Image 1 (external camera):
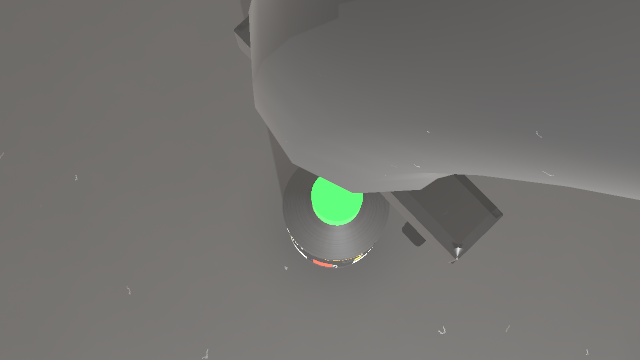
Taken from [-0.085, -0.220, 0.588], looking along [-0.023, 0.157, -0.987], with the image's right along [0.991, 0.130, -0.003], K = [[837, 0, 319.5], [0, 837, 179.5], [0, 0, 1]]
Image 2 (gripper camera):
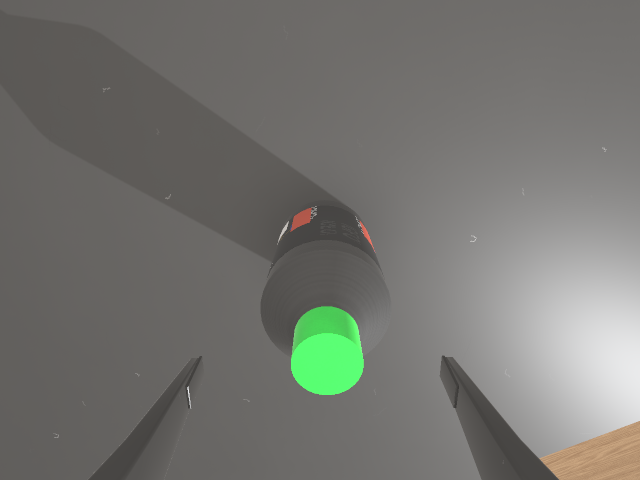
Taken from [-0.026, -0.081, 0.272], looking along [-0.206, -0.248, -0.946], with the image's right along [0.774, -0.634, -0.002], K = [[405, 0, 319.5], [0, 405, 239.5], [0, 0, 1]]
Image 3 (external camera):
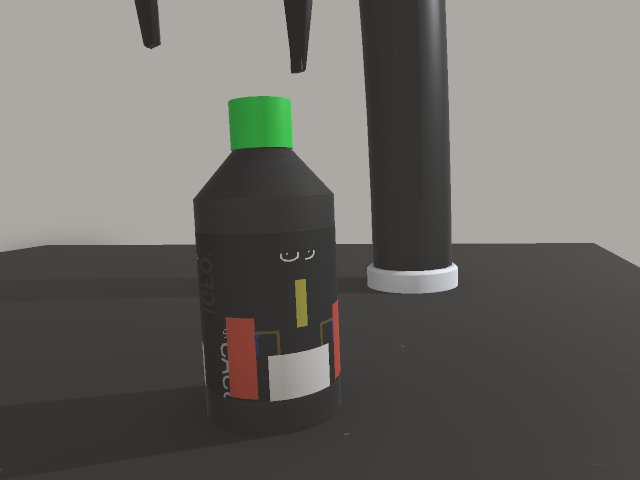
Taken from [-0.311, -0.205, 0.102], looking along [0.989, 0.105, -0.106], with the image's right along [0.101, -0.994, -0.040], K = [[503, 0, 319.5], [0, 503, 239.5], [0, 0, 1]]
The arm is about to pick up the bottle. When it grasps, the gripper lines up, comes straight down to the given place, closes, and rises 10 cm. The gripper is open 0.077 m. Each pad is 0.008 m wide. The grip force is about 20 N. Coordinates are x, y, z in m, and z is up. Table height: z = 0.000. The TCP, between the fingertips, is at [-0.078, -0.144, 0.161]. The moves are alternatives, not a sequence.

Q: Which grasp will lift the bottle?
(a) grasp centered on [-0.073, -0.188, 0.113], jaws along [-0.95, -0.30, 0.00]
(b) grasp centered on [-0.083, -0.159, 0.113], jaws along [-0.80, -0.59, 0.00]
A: (b)
